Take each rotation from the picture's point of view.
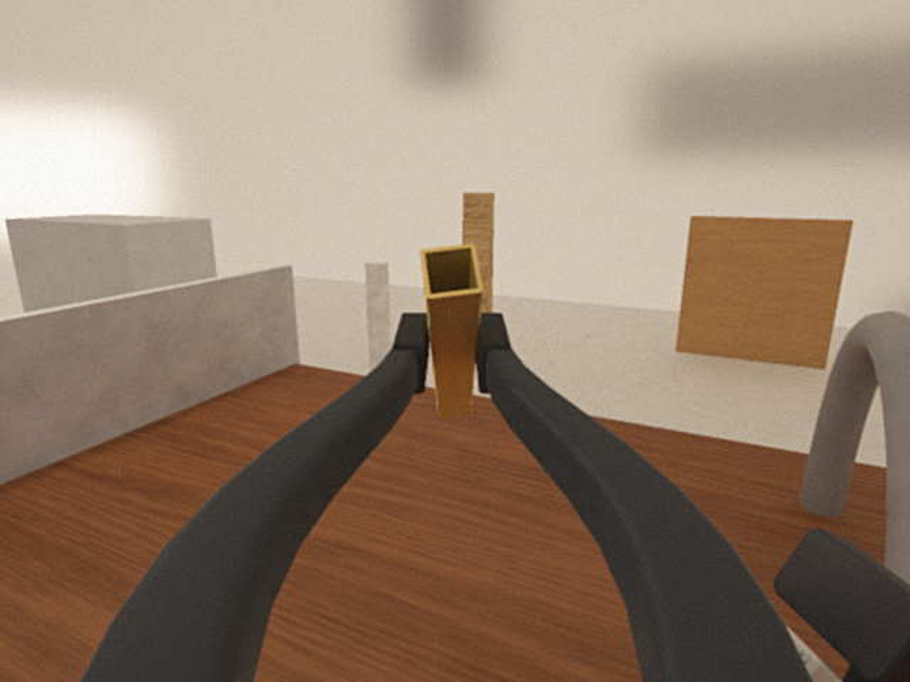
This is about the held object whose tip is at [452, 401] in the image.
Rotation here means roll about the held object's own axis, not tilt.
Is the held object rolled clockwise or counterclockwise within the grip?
Counterclockwise
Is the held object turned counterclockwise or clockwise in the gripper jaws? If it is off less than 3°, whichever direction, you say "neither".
Counterclockwise
